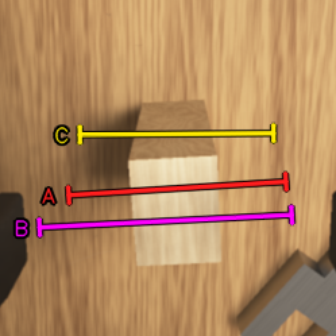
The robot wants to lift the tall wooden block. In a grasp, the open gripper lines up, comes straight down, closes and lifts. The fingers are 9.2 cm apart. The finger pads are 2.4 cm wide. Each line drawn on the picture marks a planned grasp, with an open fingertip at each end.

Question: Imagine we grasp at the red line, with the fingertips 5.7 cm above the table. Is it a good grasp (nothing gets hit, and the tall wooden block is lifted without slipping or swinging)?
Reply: Yes.
